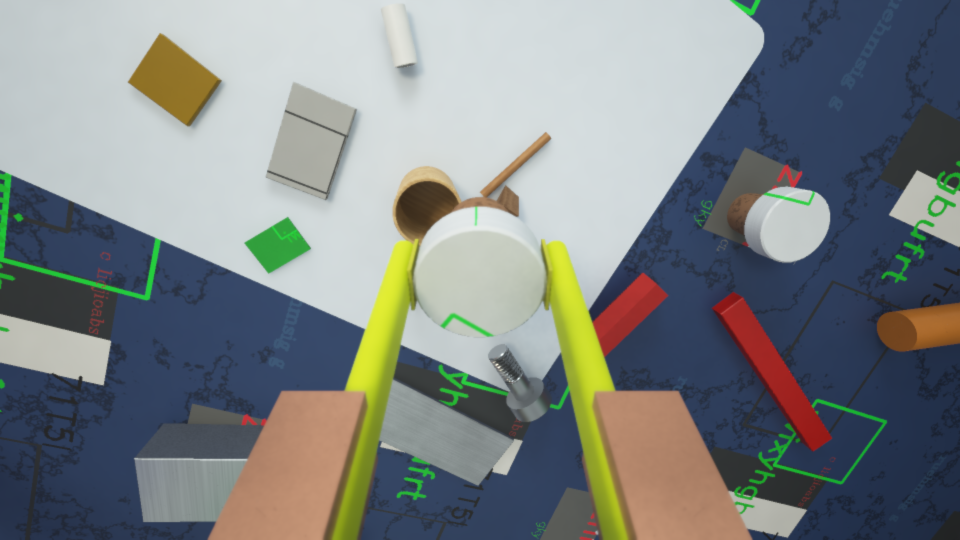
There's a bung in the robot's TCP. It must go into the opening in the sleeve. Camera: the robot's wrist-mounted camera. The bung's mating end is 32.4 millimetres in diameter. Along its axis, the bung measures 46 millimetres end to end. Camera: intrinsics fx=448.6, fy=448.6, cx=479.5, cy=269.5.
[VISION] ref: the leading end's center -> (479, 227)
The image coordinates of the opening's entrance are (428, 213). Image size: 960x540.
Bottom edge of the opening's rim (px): (429, 244)
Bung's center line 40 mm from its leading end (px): (479, 278)
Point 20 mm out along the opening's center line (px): (428, 222)
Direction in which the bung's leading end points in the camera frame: [0.00, -0.52, 0.85]
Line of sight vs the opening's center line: 11°
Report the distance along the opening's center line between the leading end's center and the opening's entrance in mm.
Unclear from nearly end-on: roughly 28 to 52 mm. A side view would settle it.
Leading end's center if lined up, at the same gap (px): (429, 233)
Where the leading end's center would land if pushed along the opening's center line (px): (469, 208)
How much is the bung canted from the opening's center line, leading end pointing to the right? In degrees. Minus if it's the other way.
7
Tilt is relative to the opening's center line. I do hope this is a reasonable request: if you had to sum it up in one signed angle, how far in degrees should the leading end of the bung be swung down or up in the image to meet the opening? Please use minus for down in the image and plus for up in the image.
-13°
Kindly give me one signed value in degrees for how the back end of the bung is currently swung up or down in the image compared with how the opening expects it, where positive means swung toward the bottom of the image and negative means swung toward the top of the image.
+13°
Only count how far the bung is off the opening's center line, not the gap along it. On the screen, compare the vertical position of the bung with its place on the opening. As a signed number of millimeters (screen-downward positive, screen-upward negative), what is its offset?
-2 mm
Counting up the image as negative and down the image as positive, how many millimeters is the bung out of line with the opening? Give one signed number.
-2 mm
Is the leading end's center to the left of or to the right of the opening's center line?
Right
